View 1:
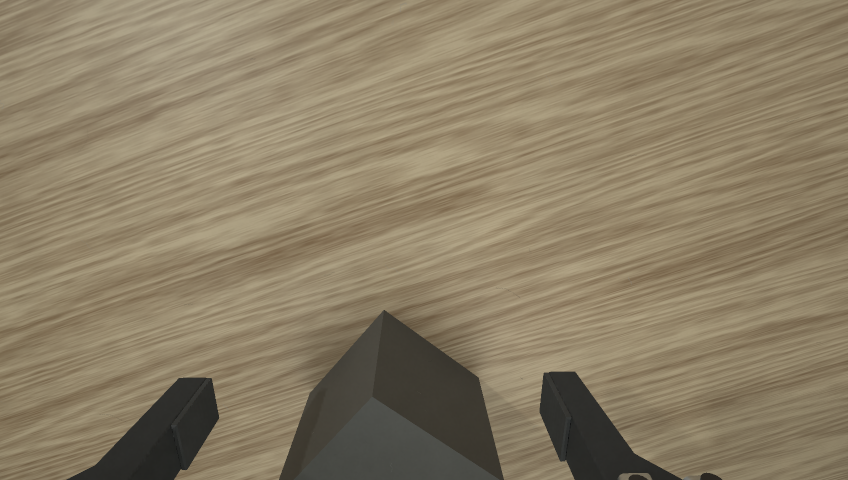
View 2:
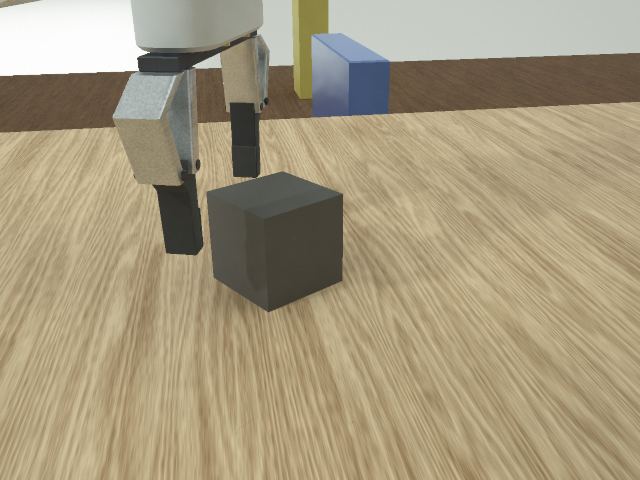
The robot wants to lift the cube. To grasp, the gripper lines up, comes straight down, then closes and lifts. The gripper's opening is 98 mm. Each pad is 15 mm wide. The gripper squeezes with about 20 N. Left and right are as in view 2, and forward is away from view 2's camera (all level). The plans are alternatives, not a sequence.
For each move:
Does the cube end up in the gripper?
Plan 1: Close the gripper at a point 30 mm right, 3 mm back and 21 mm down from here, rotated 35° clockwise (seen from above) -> Yes.
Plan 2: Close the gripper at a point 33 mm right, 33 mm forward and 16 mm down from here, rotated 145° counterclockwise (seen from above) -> No.
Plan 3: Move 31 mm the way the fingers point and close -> No.
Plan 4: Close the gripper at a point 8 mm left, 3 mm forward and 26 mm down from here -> No.
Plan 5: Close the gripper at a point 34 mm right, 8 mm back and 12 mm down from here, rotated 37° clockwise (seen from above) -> Yes.
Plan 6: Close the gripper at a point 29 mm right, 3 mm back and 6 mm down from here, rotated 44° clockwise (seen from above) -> Yes.
